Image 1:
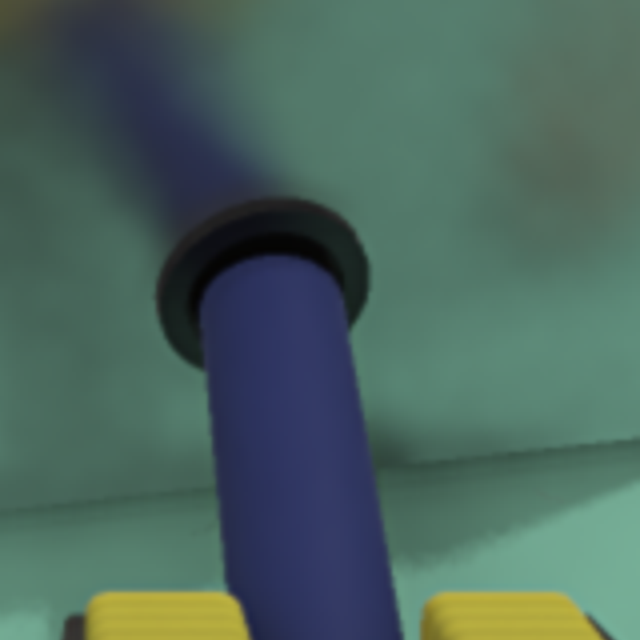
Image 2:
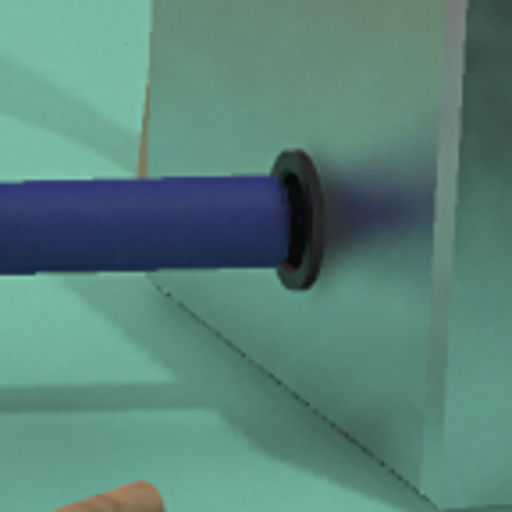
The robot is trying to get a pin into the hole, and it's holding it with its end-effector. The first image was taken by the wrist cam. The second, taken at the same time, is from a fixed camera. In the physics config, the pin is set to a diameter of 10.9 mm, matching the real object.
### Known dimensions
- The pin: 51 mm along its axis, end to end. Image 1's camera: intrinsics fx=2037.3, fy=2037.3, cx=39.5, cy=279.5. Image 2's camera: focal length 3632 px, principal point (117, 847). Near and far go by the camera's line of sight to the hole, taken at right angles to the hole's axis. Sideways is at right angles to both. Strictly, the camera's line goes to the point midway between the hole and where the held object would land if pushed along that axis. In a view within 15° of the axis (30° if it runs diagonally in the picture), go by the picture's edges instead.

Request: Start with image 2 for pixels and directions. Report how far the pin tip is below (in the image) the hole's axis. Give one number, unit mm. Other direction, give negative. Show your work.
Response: Tip at (283, 220), hole at (289, 220)
Gap along the axis ≈ 0.8 mm
Pushed straight in, it lands at (289, 220)
Its miss has a component of 0.2 px toward the top of the picture
Scale that way ≈ 8.55 px/mm
Offset = 0.2 / 8.55 = 0.0 mm
=> 0.0

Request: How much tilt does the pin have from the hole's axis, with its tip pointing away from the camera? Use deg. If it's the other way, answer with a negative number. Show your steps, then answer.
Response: If it were straight, the pin would be seen about 71° from end-on
It's seen about 80° from end-on
Its back end leans 80 - 71 = 9° further from the camera, so its tip points nearer to the camera
=> -9
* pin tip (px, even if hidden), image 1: (270, 302)
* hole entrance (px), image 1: (265, 296)
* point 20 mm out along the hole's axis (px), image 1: (336, 477)
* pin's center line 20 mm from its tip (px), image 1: (296, 490)
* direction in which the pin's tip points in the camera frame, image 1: [0.00, -0.63, 0.77]
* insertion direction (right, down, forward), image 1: [-0.16, -0.62, 0.77]
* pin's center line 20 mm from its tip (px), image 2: (115, 225)
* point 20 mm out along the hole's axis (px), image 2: (127, 229)
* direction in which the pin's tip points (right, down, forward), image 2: [0.99, -0.05, 0.13]
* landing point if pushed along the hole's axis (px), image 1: (267, 296)
